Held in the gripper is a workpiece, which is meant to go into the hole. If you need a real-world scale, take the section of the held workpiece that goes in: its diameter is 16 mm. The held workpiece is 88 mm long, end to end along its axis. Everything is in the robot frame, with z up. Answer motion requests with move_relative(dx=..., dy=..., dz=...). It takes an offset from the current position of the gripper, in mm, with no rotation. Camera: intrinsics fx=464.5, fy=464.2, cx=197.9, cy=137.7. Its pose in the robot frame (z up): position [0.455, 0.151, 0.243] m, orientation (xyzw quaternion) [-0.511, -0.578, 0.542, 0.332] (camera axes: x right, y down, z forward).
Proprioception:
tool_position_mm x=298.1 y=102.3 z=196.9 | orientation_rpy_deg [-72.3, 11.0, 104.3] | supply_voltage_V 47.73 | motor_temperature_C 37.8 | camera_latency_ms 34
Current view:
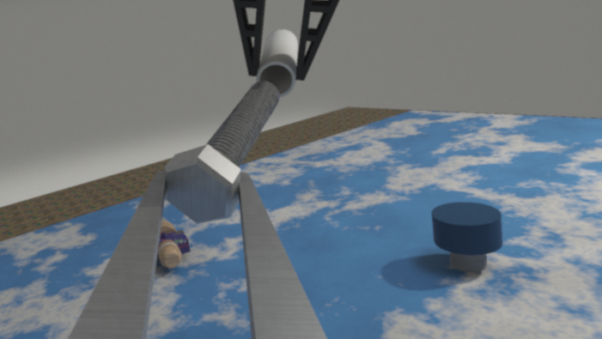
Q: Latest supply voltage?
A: 47.73 V

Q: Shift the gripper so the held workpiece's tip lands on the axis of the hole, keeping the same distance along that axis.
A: move_relative(dx=1.1, dy=5.7, dz=3.8)
